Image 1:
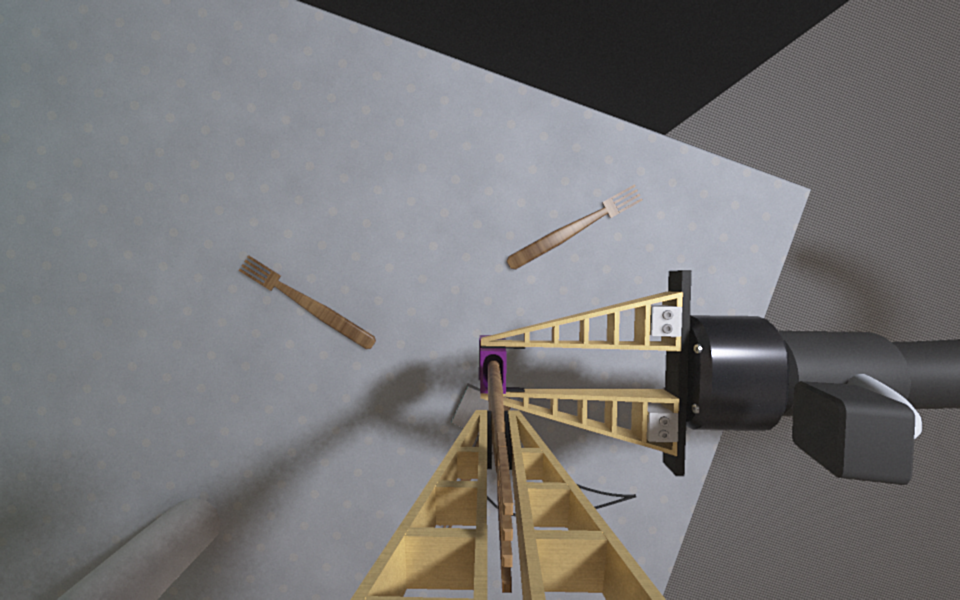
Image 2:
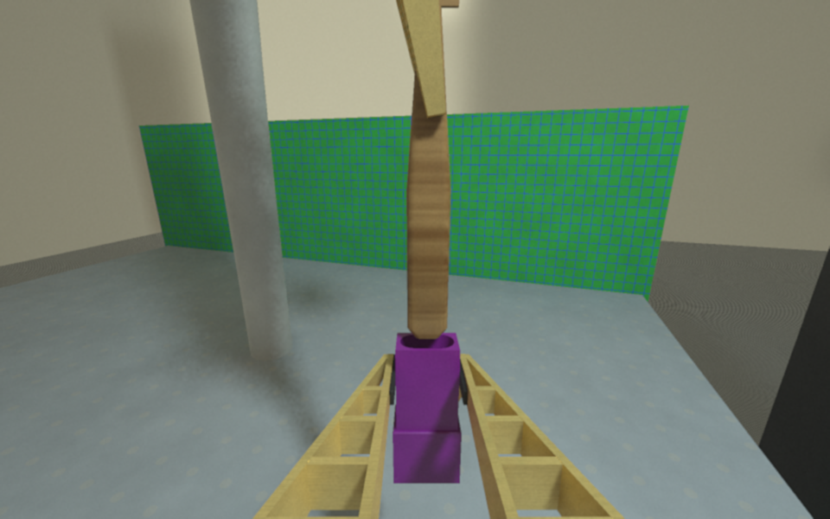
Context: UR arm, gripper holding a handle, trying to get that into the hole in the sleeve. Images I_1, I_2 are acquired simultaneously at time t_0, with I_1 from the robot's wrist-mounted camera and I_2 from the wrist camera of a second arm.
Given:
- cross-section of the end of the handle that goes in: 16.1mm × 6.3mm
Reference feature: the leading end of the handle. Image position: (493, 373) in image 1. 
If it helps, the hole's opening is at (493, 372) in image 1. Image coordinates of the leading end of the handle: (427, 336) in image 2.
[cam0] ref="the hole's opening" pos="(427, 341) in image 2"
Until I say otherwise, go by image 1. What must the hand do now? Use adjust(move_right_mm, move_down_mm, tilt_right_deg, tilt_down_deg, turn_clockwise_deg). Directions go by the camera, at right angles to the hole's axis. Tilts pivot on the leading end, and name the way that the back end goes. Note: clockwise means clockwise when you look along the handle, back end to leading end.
adjust(0.0, 0.0, 0, 0, 0)
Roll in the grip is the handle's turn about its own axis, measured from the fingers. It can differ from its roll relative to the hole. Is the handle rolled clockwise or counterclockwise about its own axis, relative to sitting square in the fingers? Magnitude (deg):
0.0°
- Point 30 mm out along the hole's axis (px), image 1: (494, 385)
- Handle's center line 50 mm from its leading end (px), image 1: (495, 398)
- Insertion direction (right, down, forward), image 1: [0.01, -0.04, 1.00]
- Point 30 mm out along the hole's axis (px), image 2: (427, 269)
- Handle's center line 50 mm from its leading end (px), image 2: (428, 212)
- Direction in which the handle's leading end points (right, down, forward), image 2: [0.00, 0.97, 0.24]
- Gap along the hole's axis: 2.1 mm
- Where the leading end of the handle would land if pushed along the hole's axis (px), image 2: (427, 341)
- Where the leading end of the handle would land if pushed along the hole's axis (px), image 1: (493, 372)
